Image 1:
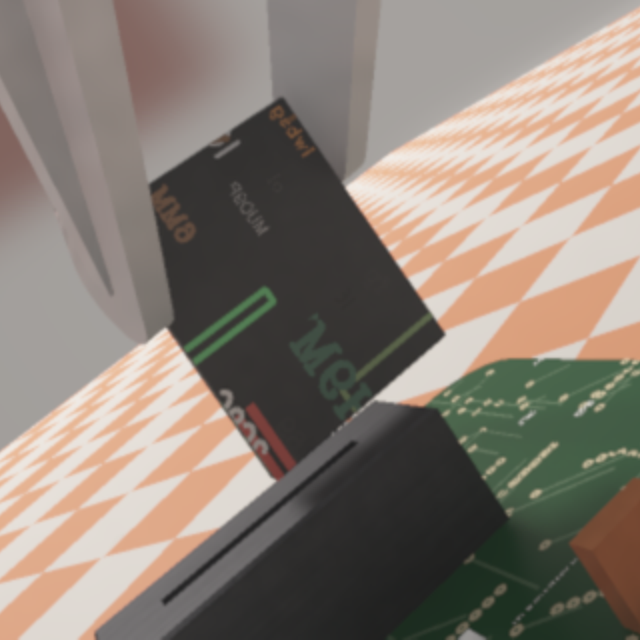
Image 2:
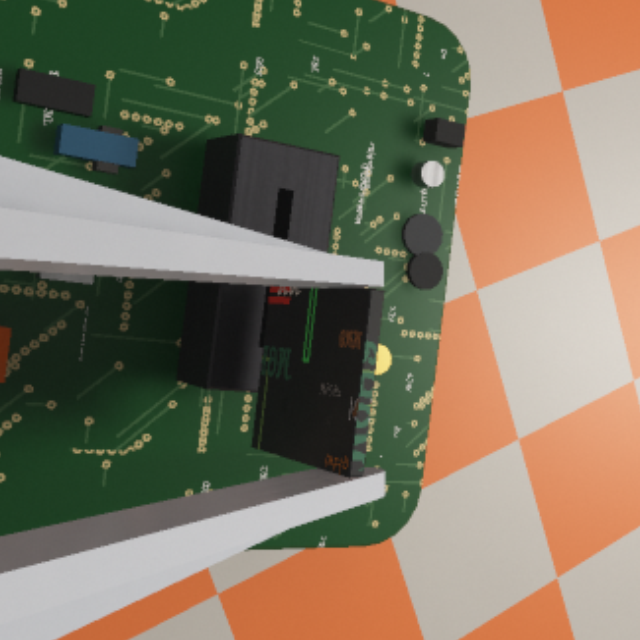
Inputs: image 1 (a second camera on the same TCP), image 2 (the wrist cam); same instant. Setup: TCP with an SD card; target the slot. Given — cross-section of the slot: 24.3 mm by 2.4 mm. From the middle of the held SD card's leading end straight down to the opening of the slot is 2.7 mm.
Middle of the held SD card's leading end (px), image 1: (363, 404)
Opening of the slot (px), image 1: (264, 518)
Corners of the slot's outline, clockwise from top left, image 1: (160, 600), (351, 440), (359, 442), (164, 606)
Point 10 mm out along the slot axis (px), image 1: (209, 435)
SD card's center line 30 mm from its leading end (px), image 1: (201, 172)
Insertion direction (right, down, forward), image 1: [0.55, 0.84, 0.02]
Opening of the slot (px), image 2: (276, 268)
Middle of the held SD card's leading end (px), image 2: (267, 366)
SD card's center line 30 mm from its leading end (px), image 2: (359, 382)
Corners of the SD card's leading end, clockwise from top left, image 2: (269, 286), (283, 287), (264, 447), (250, 446)
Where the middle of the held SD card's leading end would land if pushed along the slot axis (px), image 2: (260, 365)
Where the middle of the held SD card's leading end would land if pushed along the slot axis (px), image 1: (376, 425)
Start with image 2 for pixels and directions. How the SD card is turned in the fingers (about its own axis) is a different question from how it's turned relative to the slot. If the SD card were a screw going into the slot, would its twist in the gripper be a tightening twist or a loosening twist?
It would be a tightening twist of 6 degrees.
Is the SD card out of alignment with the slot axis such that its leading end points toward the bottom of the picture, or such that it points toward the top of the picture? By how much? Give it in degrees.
Down, 1°
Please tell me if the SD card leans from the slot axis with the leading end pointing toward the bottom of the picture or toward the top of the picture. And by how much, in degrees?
Down, 1°
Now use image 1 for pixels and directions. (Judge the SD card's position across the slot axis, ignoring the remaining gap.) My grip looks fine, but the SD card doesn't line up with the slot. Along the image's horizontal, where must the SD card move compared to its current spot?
To the left of it.
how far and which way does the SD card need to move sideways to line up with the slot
15 mm left
